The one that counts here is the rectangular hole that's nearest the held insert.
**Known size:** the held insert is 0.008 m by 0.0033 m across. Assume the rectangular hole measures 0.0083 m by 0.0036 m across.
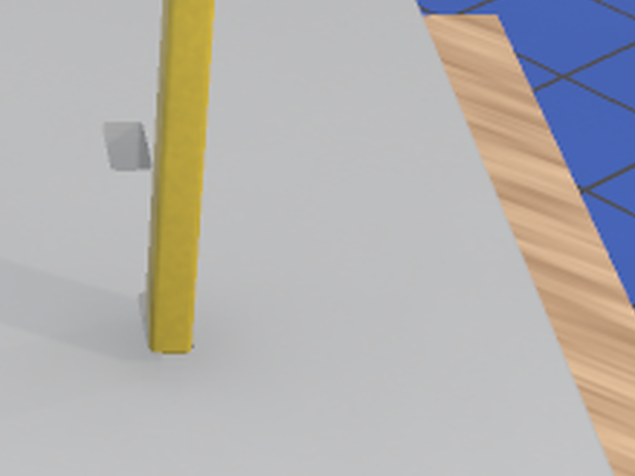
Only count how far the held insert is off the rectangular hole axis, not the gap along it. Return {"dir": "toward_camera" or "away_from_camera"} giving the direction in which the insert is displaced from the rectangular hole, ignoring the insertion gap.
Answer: {"dir": "toward_camera"}

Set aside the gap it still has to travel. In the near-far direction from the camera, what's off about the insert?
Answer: It's too near the camera.

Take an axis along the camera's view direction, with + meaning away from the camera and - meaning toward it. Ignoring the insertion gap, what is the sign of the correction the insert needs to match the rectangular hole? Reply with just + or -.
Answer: +

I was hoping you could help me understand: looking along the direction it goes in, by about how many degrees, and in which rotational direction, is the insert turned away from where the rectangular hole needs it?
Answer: 4.7° clockwise

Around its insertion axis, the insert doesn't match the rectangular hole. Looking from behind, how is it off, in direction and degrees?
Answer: Clockwise by 4.7°
